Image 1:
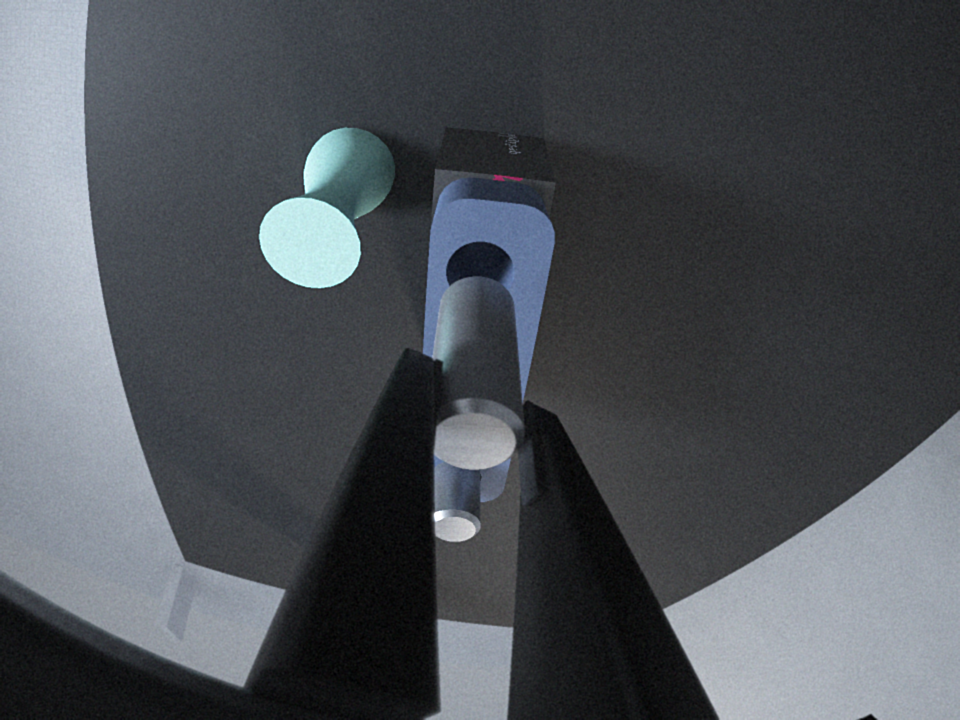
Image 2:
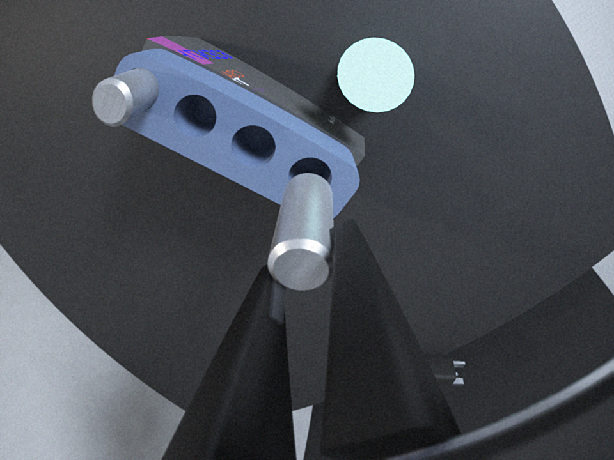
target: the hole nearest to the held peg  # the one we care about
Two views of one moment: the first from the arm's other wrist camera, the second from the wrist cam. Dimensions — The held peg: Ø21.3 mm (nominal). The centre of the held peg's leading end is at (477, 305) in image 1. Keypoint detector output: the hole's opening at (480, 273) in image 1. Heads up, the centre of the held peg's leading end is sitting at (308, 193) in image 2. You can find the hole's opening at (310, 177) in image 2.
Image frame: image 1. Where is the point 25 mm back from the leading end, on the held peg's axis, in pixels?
(475, 359)

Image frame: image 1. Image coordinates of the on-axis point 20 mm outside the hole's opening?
(480, 303)

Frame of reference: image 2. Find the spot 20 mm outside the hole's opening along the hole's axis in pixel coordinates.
(310, 197)

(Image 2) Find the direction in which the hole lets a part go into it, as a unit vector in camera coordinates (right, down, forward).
[0.00, -0.58, 0.82]

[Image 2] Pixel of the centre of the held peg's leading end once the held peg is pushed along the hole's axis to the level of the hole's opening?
(308, 175)

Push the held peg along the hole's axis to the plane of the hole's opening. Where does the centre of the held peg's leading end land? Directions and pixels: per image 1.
(477, 277)

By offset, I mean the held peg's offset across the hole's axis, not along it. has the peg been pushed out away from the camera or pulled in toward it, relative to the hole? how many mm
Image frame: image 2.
pulled in toward the camera, 1 mm

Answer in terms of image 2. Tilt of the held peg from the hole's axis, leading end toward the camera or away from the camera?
Away

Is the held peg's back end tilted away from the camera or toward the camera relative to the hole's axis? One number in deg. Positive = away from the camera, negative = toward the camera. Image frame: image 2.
-2

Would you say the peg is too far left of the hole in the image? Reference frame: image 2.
Yes

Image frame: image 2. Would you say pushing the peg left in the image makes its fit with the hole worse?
Yes

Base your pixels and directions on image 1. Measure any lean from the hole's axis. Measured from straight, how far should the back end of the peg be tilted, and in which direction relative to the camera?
3°, toward the camera

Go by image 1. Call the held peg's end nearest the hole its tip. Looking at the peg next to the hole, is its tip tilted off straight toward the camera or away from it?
Its tip is tilted off toward the camera.
